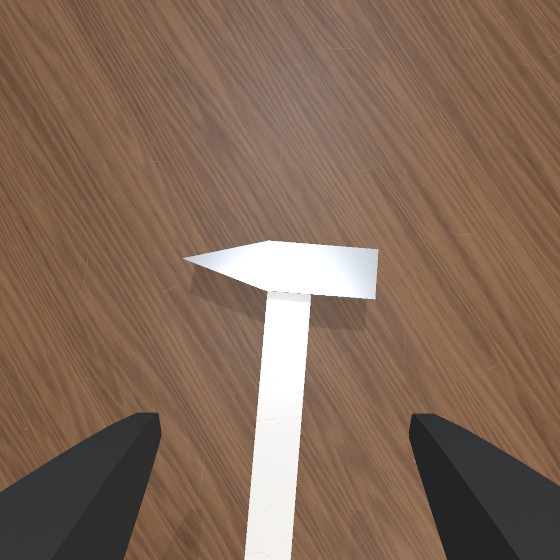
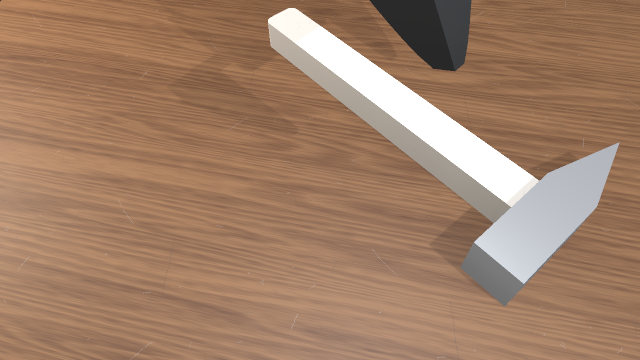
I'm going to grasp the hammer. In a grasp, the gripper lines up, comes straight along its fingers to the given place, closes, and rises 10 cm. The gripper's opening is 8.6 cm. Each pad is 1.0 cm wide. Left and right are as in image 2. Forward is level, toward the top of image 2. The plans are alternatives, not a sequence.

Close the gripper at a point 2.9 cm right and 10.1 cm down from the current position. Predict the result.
It swings in the fingers, since they grip too far from its center of mass.

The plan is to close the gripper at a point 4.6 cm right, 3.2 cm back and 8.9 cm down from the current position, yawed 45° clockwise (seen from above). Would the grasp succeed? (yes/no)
no
